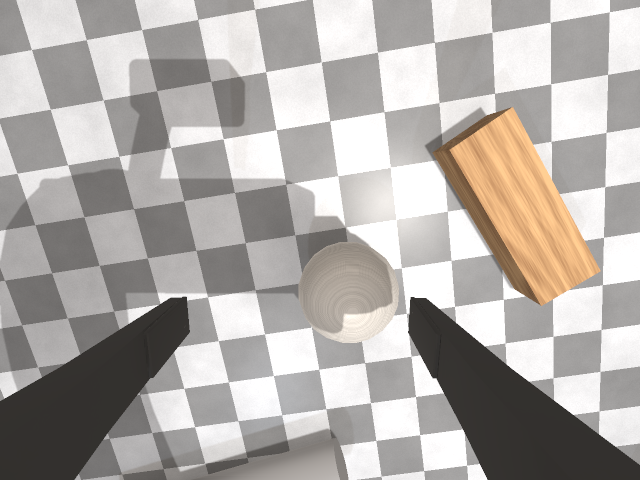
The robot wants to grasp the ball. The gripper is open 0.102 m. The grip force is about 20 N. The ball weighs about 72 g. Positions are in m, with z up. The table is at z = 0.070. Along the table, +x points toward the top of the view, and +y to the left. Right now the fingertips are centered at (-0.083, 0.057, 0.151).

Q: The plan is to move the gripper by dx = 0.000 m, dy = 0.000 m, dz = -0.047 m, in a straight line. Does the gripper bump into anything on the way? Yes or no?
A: Yes

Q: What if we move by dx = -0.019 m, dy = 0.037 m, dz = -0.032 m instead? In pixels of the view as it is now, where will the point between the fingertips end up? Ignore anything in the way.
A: (238, 320)

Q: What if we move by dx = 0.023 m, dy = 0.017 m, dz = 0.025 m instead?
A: (248, 287)

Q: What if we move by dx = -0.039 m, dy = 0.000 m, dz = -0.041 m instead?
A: (304, 344)

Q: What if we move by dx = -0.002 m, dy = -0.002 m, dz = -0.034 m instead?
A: (306, 291)

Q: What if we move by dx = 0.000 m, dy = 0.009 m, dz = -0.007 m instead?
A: (281, 308)

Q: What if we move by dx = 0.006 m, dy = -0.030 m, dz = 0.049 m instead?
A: (383, 365)

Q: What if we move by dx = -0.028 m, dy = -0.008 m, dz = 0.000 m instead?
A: (316, 367)
